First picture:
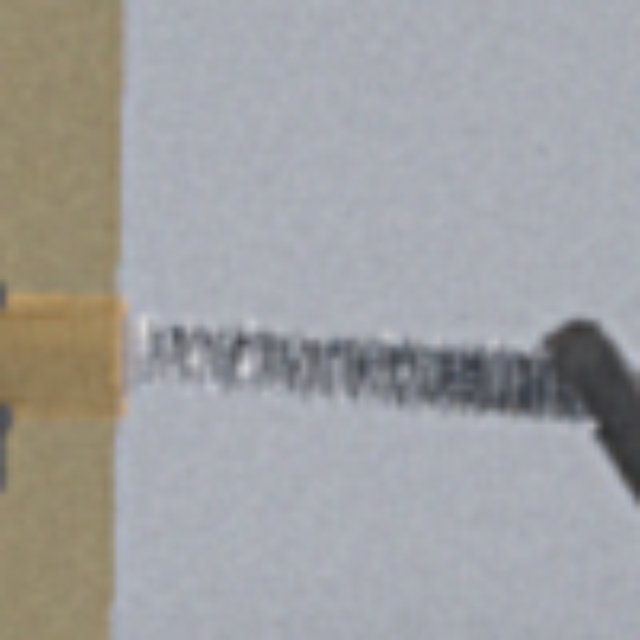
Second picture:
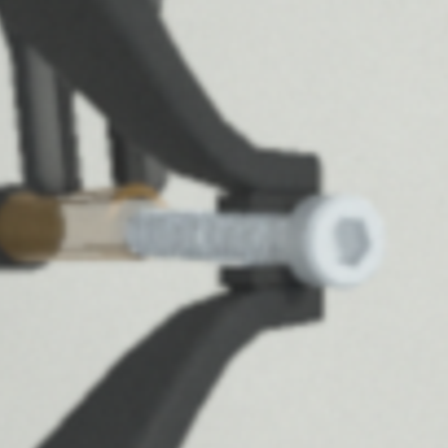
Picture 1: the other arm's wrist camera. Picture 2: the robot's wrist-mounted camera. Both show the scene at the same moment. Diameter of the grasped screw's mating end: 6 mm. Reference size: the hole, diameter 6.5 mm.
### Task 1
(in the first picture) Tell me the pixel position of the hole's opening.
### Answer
(124, 356)
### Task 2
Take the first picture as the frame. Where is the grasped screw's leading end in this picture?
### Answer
(138, 351)
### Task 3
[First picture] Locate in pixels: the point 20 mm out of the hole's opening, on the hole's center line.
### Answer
(401, 352)
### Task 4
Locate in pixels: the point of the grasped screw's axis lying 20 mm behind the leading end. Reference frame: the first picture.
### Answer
(412, 374)
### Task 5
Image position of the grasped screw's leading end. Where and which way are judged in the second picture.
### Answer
(146, 232)
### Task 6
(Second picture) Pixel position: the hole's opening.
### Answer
(140, 222)
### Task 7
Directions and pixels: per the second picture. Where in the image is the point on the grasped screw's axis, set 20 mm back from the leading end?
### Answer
(228, 236)
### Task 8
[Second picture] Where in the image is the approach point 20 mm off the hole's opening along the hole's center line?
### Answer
(236, 218)
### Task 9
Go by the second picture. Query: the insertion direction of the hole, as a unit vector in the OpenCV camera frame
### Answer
[-0.64, 0.00, 0.77]
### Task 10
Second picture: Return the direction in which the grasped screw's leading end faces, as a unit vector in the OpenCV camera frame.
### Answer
[-0.57, -0.04, 0.82]
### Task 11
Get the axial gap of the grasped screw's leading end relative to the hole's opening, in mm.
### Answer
0.9
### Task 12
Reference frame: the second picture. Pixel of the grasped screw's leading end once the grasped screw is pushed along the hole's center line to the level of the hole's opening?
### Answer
(142, 232)
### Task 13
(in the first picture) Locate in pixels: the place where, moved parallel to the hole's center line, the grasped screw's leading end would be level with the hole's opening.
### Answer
(126, 351)
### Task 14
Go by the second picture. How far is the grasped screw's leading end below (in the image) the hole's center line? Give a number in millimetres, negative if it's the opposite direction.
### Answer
1.2
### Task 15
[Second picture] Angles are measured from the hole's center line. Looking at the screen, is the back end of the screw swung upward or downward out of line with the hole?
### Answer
downward
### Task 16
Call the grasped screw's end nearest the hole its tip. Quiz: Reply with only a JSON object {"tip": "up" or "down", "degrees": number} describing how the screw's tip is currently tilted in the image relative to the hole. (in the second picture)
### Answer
{"tip": "up", "degrees": 2}
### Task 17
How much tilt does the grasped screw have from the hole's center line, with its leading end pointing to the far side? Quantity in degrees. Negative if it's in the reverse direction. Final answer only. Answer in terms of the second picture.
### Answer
6
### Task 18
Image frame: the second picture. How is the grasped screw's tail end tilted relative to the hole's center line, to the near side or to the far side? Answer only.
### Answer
Near side
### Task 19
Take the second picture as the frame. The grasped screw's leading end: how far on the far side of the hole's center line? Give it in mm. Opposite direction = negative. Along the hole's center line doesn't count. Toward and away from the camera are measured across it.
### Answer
0.2
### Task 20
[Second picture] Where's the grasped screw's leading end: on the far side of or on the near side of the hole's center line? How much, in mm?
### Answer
0.2 mm to the far side
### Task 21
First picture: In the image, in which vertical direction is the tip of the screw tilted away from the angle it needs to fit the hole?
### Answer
Up
